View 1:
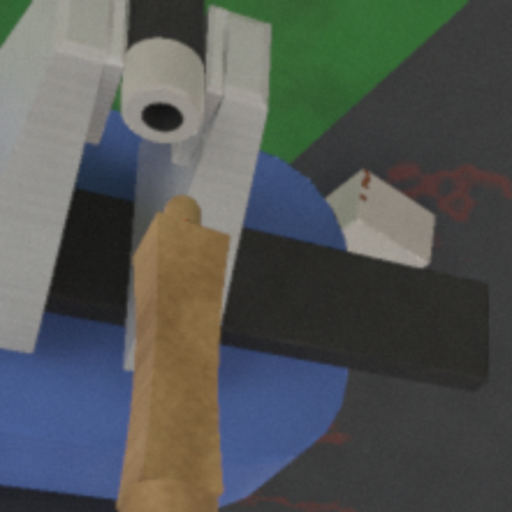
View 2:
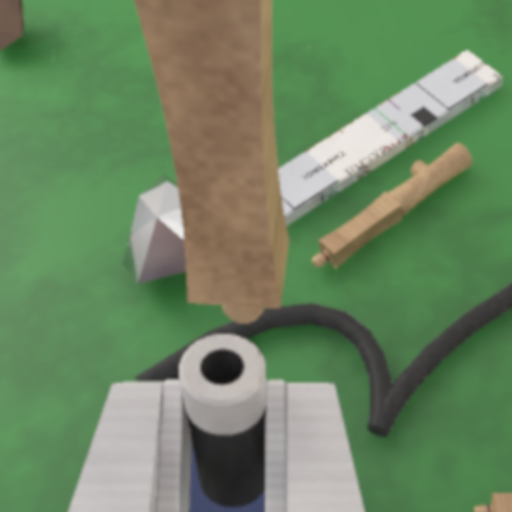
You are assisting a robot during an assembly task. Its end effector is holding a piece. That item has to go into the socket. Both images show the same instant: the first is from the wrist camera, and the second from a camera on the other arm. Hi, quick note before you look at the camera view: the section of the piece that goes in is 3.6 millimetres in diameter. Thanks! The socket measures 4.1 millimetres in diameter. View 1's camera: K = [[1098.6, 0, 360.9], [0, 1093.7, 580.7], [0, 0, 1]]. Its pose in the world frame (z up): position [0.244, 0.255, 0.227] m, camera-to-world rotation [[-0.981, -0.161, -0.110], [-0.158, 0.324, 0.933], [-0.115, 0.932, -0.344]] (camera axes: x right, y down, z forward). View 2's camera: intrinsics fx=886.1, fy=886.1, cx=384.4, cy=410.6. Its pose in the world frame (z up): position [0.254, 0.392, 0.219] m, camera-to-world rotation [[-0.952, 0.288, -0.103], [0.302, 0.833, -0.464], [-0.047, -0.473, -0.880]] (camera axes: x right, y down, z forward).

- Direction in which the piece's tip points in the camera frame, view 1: [-0.02, -0.93, 0.37]
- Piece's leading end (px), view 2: [244, 310]
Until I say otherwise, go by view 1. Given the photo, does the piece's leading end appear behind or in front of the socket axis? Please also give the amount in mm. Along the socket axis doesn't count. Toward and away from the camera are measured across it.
Behind, 1.0 mm
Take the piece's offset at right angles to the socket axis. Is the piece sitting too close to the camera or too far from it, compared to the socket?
Too far
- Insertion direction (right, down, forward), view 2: [-0.10, 0.51, 0.85]
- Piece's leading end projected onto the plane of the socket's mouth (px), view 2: [248, 371]
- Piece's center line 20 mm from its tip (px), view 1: [175, 379]
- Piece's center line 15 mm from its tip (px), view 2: [229, 176]
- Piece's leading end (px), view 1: [183, 204]
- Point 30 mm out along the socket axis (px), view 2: [194, 114]
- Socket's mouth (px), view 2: [222, 366]
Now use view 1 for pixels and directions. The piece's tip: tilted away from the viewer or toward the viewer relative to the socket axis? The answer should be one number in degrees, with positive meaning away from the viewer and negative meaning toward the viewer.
+3
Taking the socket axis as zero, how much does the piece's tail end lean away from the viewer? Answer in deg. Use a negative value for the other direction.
-3
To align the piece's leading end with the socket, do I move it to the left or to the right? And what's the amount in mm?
Left, 2.3 mm
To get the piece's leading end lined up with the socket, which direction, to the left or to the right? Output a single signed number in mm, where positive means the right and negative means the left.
-2.3
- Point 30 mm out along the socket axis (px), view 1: [154, 383]
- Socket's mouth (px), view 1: [162, 117]
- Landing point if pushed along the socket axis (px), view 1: [185, 127]
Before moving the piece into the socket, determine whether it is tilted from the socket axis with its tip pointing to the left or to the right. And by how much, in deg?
Right, 1°
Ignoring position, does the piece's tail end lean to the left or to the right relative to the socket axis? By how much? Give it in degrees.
Left, 1°
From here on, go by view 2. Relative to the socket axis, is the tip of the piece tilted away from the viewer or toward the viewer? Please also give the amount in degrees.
Toward, 3°
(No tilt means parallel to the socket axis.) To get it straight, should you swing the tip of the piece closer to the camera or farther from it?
farther
